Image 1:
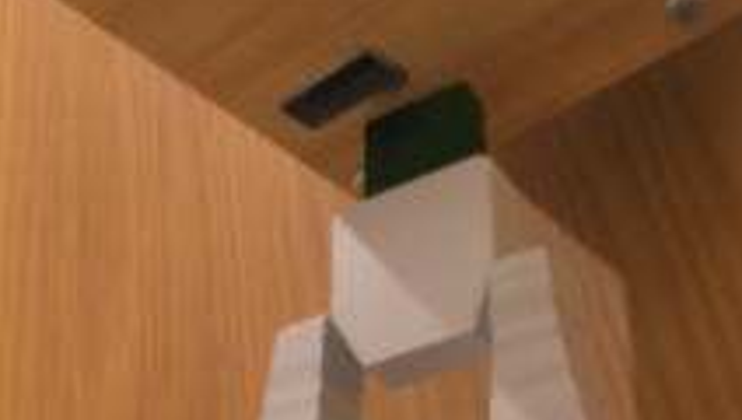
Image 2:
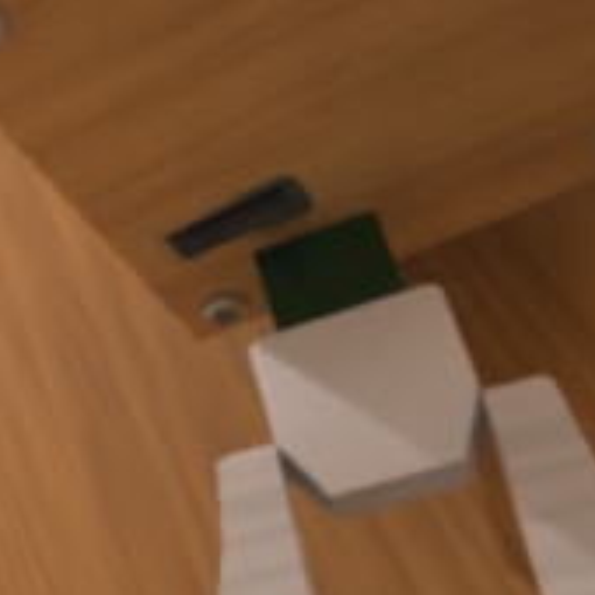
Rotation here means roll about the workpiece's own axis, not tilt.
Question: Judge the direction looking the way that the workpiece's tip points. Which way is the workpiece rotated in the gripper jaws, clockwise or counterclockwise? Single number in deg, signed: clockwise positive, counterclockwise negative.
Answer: 0
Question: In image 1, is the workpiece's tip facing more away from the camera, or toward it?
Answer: away
